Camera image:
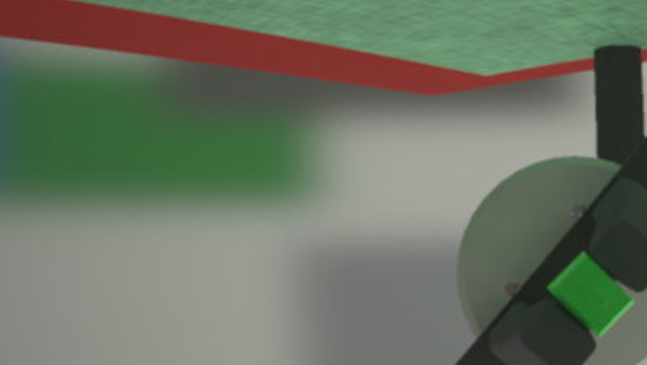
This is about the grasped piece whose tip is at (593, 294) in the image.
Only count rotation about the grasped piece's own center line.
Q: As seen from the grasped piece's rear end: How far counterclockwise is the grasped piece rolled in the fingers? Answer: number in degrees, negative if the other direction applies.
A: 5
